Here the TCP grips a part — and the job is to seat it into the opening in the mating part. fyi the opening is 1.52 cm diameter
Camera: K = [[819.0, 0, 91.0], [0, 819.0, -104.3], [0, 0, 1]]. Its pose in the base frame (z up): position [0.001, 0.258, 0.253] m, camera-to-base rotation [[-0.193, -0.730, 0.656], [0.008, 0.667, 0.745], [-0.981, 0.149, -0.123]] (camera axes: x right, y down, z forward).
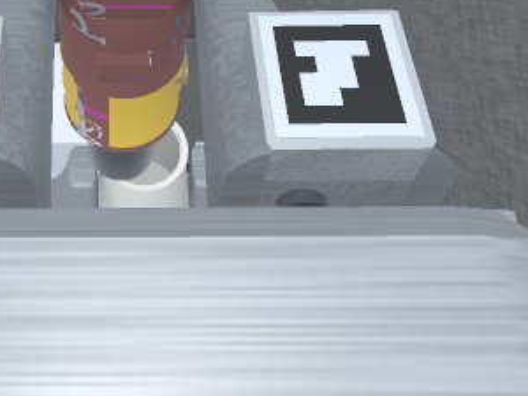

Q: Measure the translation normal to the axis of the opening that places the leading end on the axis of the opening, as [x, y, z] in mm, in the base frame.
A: [0.0, -0.1, -5.0]

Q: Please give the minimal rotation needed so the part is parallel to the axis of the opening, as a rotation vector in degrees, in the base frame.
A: [-1, 0, 0]

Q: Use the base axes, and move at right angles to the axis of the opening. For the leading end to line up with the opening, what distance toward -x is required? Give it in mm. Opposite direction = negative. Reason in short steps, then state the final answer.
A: Move to the right ≈ 4.9 mm, along [-0.21, -0.03, -0.98]
Move away from the viewer ≈ 1.0 mm, along [0.98, 0.02, -0.22]
x: 4.9 × -0.21 + 1.0 × 0.98 = 0.0 mm
Answer: 0.0

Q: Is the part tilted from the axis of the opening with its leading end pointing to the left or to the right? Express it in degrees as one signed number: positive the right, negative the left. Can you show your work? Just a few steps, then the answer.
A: Leading end at (120, 150)
50 mm back along its center line: (123, 10)
If it were straight, that would be at (115, 10)
The difference has a component of 8.1 px to the right
At about 6.12 px/mm, that's 8.1 / 6.12 = 1.3 mm
Its rear end leans asin(1.3 / 50) = 1° that way, so its leading end points to the left
Answer: -1
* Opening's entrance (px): (143, 148)
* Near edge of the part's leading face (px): (120, 180)
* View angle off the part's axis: 26 degrees
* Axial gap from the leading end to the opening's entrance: 0.9 mm
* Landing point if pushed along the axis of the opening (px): (120, 152)
